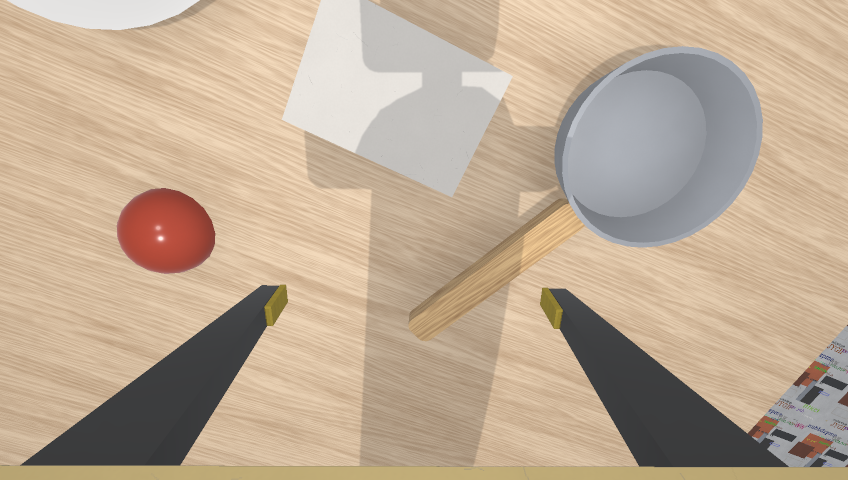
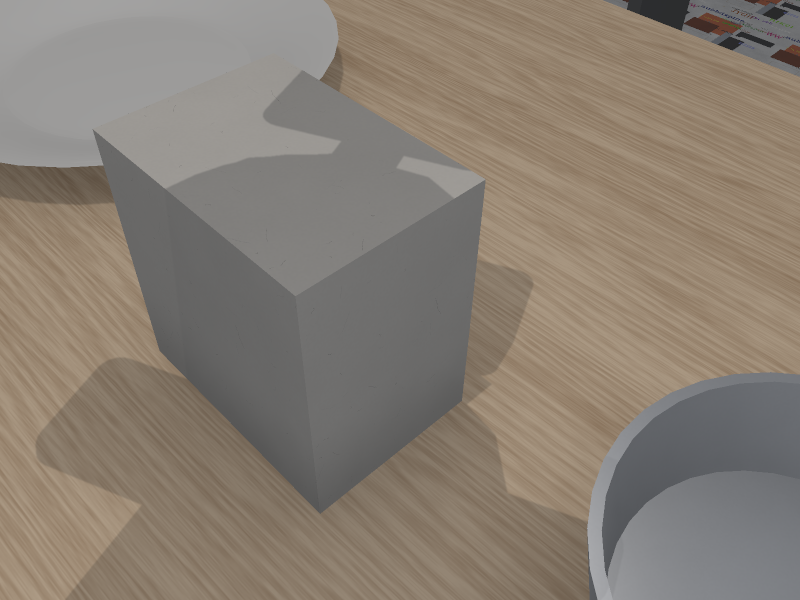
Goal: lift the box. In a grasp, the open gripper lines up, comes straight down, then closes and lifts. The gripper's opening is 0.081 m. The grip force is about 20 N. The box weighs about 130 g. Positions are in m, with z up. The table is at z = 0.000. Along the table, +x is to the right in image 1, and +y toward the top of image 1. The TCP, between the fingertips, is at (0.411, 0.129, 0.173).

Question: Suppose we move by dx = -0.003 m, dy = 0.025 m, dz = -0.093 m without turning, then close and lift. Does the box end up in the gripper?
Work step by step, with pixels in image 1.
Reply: Open fingertips: (330, 163) and (487, 166)
Their height above the table: 0.080 m
Way in: clear.
The fingers overlap it by 0.012 m from their tips.
They meet a corner or a slope.
That's too steep for friction to hold.
Answer: No
